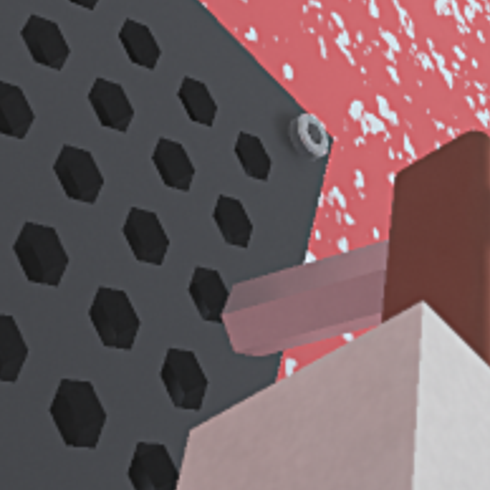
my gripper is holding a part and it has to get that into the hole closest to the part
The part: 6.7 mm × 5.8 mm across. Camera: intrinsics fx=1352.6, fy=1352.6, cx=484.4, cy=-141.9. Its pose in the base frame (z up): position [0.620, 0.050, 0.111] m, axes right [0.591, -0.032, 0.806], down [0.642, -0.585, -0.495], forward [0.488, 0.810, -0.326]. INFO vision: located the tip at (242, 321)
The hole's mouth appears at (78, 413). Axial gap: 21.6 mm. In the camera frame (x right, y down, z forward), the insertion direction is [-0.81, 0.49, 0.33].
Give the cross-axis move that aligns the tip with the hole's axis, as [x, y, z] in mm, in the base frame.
[0.8, -0.1, 0.0]
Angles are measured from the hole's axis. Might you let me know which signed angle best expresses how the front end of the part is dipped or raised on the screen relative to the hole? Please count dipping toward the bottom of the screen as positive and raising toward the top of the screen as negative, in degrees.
-9°
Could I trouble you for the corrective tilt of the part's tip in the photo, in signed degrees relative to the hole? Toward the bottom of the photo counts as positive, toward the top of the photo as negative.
+9°
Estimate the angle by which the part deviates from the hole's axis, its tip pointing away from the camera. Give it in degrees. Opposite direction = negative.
2
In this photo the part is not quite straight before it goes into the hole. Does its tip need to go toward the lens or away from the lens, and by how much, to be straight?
Toward the lens, 2°
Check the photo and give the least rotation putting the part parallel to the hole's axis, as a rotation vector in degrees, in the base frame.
[-8, -5, 0]
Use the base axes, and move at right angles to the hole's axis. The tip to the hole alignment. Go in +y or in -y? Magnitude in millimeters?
0 mm
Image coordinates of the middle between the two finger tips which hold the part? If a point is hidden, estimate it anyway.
(484, 202)
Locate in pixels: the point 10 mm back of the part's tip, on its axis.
(332, 296)
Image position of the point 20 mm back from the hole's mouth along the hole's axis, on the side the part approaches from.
(235, 333)
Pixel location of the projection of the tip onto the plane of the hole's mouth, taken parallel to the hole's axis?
(72, 408)
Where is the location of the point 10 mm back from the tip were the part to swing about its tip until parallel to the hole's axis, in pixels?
(328, 277)
